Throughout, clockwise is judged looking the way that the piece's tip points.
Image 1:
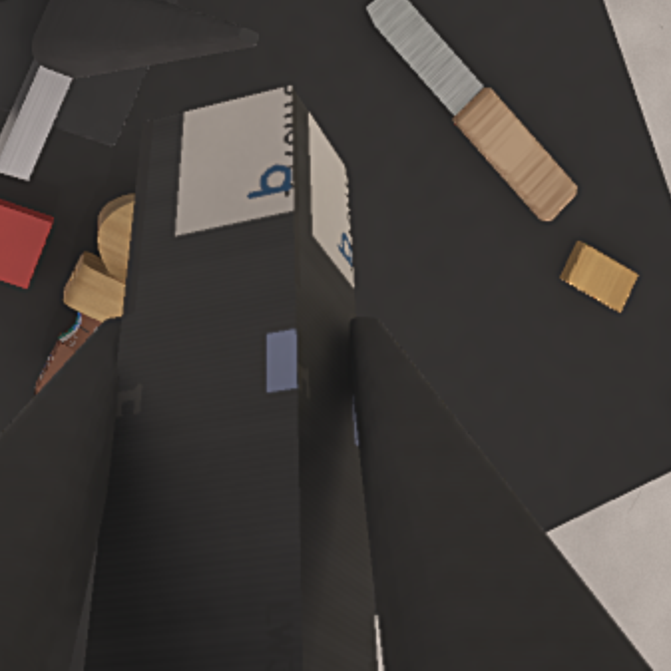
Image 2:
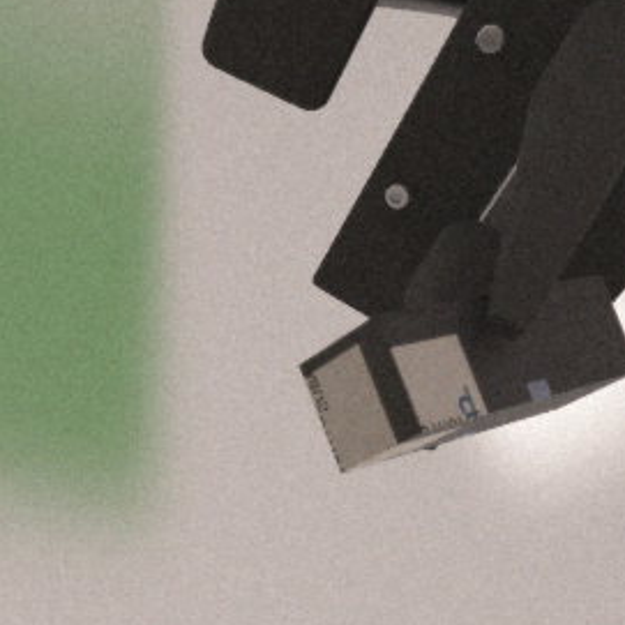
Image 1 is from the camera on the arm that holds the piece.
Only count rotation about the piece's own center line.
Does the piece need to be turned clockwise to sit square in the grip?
yes
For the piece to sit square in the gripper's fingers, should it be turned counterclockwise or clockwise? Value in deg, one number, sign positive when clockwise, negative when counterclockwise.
+22
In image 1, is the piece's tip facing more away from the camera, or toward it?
away
